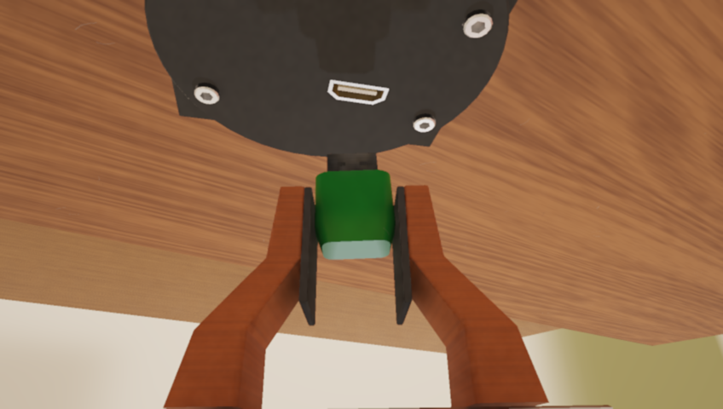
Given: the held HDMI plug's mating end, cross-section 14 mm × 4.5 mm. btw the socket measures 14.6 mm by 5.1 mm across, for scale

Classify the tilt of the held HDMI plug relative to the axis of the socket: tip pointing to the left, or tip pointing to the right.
left
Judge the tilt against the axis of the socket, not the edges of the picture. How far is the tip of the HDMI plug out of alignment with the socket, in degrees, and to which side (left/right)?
2 degrees, left
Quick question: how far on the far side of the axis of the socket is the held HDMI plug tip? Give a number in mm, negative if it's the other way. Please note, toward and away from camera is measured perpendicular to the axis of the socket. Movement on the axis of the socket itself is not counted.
10.0
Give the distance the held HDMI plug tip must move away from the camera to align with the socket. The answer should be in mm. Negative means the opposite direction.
-10.0
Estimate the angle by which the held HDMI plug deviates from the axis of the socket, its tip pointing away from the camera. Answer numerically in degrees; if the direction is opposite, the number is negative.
8
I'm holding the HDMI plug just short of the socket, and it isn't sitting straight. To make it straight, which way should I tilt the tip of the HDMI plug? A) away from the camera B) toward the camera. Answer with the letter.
B
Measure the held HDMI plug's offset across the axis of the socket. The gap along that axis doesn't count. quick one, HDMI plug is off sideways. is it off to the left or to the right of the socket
to the left
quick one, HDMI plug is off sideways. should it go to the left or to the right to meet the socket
to the right
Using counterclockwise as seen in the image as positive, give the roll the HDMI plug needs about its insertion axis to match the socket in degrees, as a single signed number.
-12
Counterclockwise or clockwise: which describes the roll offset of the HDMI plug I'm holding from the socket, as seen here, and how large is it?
Counterclockwise, 12°.
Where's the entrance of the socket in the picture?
(357, 93)
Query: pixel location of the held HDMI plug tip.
(351, 158)
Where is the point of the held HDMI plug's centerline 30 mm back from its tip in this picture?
(356, 246)
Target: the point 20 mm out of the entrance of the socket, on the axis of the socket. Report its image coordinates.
(358, 150)
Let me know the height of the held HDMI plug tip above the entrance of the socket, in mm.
15.4 mm
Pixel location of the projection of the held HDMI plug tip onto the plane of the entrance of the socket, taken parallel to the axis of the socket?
(351, 116)
